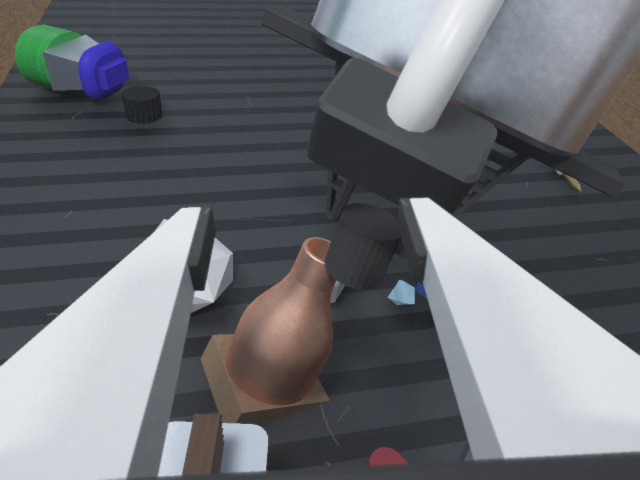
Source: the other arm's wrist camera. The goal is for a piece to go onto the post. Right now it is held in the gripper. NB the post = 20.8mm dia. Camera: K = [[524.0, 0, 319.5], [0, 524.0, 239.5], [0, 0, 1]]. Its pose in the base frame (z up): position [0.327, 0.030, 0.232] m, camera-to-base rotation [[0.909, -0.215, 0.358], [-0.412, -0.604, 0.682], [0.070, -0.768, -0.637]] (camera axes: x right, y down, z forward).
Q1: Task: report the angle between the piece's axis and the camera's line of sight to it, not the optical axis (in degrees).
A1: 55

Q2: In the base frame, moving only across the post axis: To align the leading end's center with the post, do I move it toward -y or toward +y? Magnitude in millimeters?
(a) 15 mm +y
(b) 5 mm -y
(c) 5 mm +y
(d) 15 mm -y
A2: a

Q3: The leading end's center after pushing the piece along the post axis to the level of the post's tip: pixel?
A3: (352, 272)

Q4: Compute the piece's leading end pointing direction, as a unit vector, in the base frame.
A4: [-0.22, 0.00, -0.98]

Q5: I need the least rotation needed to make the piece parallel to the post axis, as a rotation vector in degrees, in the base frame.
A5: [0, 7, 0]

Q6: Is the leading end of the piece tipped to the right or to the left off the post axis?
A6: Right

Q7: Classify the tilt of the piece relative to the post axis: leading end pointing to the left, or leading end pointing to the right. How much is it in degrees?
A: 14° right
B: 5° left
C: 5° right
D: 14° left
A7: C

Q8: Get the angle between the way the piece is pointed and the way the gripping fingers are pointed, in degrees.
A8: 7

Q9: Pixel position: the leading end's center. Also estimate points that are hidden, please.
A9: (353, 269)

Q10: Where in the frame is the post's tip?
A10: (325, 250)

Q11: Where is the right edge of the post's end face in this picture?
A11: (345, 260)

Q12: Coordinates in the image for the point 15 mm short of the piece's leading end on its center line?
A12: (364, 241)

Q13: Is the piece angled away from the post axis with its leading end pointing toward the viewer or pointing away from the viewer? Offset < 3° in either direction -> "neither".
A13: Away

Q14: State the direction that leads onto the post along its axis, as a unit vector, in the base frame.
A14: [-0.33, 0.00, -0.94]

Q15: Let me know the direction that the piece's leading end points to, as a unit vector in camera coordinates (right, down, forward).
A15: [-0.27, 0.79, 0.55]

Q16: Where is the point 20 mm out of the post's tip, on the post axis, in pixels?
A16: (343, 213)

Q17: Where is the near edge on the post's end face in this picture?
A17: (319, 260)

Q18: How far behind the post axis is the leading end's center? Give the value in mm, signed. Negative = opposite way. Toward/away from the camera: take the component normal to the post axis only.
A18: -7

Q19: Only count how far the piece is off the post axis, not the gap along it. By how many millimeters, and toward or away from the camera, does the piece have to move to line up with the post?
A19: 7 mm away from the camera.
